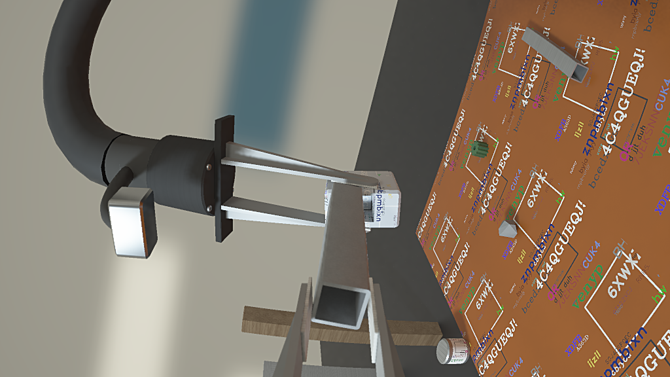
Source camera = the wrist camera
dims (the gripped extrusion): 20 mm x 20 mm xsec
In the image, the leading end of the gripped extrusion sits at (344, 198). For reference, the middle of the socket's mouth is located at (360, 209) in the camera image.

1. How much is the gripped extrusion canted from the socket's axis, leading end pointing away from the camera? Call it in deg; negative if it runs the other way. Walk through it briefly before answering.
Leading end at (344, 198)
50 mm back along its center line: (343, 228)
If it were straight, that would be at (345, 230)
The difference has a component of 1.9 px nearer to the camera
At about 1.61 px/mm, that's 1.9 / 1.61 = 1.2 mm
Its tail end leans asin(1.2 / 50) = 1° that way, so its leading end points further from the camera
=> 1

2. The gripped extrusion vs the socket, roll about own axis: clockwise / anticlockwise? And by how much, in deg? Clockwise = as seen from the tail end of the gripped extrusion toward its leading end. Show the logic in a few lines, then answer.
Across its leading end, its midline runs from (330, 195) to (359, 201)
Matched to the socket, that would run from (330, 198) to (359, 198)
So it's rolled about 12° clockwise
=> Clockwise, 12°

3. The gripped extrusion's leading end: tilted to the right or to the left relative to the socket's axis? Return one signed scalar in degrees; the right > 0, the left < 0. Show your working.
Leading end at (344, 198)
50 mm back along its center line: (343, 228)
If it were straight, that would be at (345, 230)
The difference has a component of 1.6 px to the left
At about 1.79 px/mm, that's 1.6 / 1.79 = 0.9 mm
Its tail end leans asin(0.9 / 50) = 1° that way, so its leading end points to the right
=> 1

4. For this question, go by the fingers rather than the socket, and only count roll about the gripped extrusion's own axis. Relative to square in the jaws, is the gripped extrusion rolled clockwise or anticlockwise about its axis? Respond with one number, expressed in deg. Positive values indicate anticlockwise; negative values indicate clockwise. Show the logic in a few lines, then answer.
Across its leading end, its midline runs from (330, 195) to (359, 201)
Square in the fingers, that would run from (330, 198) to (359, 198)
So it's rolled about 12° clockwise
=> -12

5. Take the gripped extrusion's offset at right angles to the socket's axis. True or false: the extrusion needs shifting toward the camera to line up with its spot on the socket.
False
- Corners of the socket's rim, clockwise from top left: (346, 195), (375, 195), (374, 222), (345, 221)
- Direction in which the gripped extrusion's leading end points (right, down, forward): [0.04, -0.31, 0.95]
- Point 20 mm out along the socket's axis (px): (361, 220)
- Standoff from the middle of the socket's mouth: 11.0 mm
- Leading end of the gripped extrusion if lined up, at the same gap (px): (361, 215)
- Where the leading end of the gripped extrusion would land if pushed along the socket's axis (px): (344, 192)
